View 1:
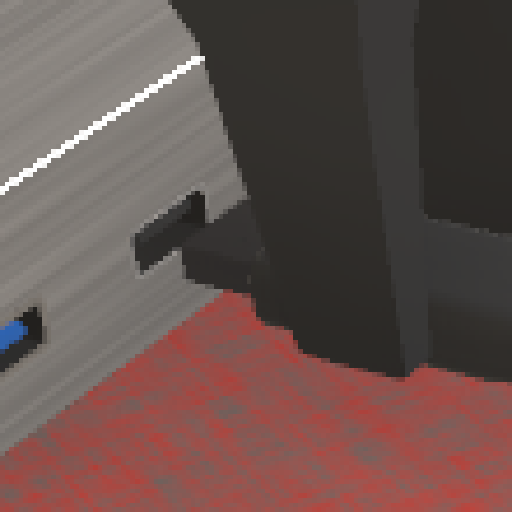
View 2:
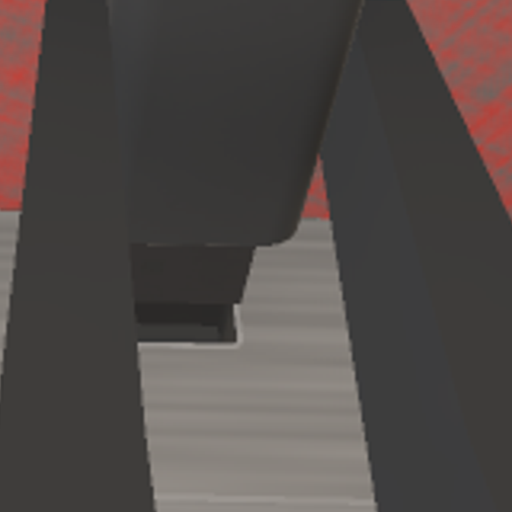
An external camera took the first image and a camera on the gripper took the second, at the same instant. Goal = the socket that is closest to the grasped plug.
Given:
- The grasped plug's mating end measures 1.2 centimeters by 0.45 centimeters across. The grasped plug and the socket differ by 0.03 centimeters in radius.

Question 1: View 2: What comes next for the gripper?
It's lined up and straight, so push it straight in.

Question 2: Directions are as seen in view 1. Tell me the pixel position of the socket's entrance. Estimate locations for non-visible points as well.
(170,231)

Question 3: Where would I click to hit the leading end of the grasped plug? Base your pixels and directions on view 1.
(214,238)

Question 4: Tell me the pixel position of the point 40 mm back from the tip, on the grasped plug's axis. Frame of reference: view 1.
(508,310)

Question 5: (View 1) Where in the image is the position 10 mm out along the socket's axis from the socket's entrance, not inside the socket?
(240,247)

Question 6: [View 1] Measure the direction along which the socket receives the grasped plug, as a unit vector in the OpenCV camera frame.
[-0.81, -0.22, 0.54]

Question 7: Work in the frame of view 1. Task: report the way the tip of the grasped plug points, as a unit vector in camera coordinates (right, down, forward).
[-0.81, -0.22, 0.54]

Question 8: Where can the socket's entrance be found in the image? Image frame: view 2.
(167,317)

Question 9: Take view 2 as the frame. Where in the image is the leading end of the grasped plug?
(172,282)

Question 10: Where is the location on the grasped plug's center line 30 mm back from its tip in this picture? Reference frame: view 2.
(218,63)

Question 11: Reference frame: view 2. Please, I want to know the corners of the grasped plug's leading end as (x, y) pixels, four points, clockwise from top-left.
(105,259), (235,262), (241,306), (107,302)

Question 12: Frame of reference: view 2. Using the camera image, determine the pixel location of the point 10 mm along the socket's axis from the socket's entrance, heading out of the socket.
(180,255)

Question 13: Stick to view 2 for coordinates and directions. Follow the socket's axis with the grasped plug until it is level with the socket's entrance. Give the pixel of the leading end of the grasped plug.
(164,319)

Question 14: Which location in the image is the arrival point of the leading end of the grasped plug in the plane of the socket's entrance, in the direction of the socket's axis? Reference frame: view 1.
(171,228)
